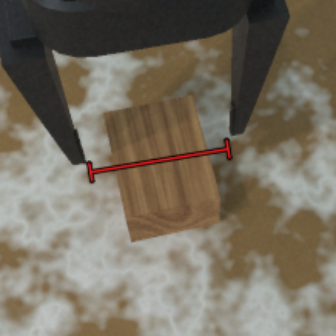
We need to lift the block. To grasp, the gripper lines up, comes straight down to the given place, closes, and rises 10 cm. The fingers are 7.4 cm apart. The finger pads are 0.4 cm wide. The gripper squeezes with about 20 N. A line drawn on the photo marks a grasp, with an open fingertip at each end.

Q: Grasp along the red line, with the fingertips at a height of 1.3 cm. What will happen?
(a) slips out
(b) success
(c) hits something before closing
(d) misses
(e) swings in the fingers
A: b
